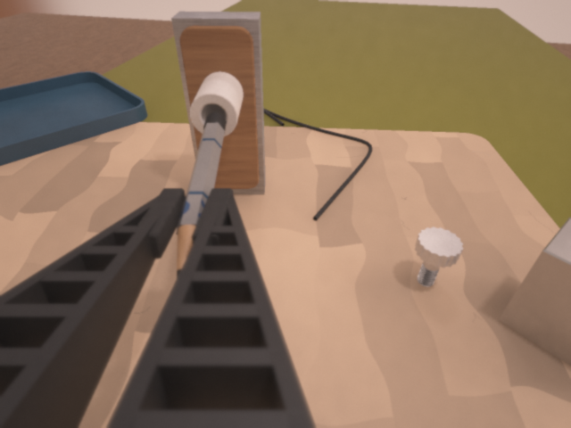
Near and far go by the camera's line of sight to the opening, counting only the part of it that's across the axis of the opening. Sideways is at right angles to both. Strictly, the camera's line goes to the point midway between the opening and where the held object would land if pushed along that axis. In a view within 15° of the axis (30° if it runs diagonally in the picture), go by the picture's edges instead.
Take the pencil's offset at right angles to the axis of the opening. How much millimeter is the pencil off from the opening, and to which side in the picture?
2 mm to the right

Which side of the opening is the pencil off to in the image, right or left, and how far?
Right, 2 mm

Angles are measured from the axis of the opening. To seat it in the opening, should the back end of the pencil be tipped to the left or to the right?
left

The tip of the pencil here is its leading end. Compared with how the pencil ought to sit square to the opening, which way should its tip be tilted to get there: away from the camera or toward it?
Away from the camera

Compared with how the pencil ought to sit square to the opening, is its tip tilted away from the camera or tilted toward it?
Toward it
